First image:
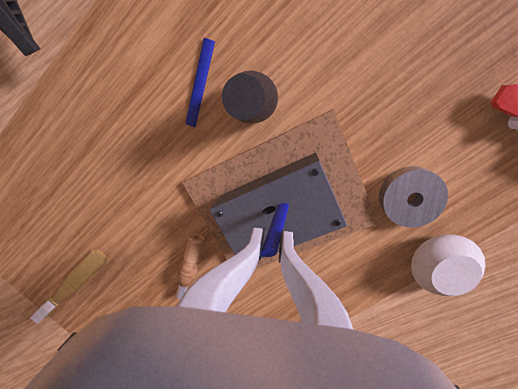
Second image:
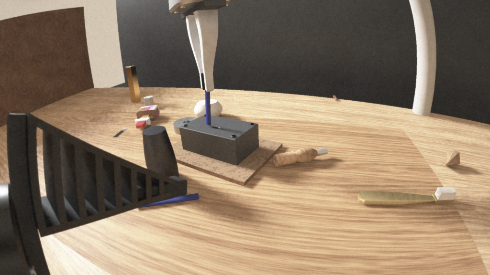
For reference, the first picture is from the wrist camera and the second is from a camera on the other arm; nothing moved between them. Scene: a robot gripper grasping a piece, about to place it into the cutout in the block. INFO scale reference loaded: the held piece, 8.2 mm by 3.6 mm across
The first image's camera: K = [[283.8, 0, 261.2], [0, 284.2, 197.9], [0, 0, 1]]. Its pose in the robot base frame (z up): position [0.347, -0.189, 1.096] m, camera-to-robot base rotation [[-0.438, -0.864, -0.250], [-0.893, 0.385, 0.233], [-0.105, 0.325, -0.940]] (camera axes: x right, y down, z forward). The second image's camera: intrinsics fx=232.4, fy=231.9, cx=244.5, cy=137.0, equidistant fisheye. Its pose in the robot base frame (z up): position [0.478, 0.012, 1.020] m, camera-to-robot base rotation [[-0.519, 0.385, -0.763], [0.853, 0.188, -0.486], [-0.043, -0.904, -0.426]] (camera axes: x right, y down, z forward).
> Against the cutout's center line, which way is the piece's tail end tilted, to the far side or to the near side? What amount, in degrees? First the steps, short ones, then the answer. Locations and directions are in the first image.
Tip at [282, 205]
50 mm back along its center line: [271, 243]
If it were straight, that would be at [279, 241]
The difference has a component of 4.0 px to the far side
At about 1.82 px/mm, that's 4.0 / 1.82 = 2.2 mm
Its tail end leans asin(2.2 / 50) = 3° that way, so its tip points to the near side
=> 3 degrees to the far side

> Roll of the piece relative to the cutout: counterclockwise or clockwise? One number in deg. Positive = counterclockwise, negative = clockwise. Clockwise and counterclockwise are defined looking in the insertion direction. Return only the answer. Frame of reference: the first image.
-13

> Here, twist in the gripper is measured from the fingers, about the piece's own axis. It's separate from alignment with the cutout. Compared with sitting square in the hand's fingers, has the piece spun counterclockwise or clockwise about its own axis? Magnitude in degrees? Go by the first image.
18 degrees counterclockwise

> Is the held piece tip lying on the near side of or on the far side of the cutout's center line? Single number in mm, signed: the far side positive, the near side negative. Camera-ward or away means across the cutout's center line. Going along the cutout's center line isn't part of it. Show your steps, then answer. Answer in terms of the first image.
The first image: tip at [282, 205], cutout at [268, 210]
The second image: tip at [208, 124], cutout at [216, 127]
Let g be the gap along the axis, d the offset away from the first image's camera, and s the offset to the right in the first image
s ≈ 8.7 mm
In the first image it looks -5.2 mm out along the axis: 0.37 g + 0.93 d - 0.06 s = -5.2
In the second image it looks 4.7 mm out along the axis: 0.93 g + 0.11 d + 0.36 s = 4.7
Solving: g = 2.4 mm, d = -6.0 mm
=> -6.0

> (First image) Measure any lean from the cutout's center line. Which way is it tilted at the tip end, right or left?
right
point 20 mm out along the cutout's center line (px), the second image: [214, 111]
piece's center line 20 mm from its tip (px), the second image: [208, 108]
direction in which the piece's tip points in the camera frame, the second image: [-0.03, 0.88, 0.47]
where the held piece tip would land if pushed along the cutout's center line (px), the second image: [208, 126]
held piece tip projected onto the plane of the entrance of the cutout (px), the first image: [283, 204]

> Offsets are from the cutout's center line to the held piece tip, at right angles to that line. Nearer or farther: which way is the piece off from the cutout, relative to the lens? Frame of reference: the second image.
Farther

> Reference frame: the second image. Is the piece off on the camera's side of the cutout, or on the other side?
the other side
